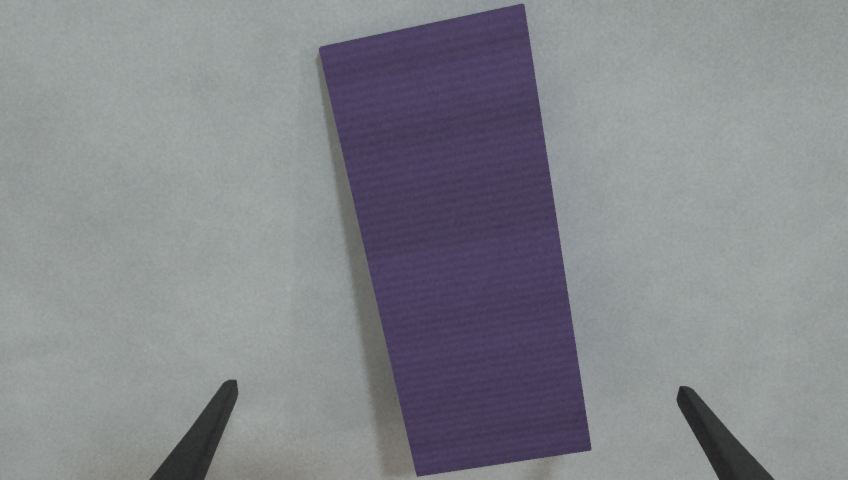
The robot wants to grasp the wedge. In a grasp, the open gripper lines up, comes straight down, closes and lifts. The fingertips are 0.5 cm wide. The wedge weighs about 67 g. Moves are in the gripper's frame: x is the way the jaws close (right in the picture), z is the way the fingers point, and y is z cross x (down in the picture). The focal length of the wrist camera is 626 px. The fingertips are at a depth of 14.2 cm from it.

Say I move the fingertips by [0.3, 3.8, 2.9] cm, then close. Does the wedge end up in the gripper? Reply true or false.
false
